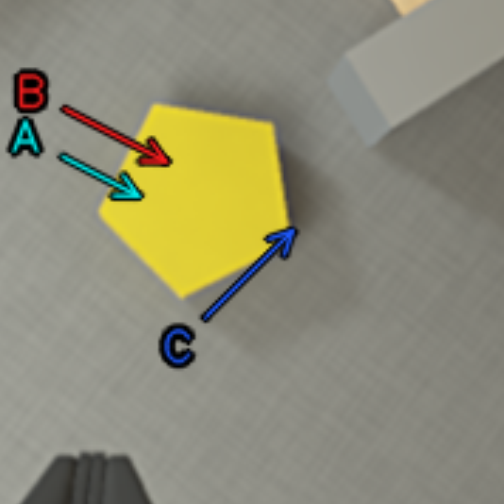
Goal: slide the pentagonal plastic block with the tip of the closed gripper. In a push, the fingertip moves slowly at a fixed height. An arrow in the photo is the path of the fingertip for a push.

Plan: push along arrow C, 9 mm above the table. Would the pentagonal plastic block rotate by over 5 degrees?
Yes
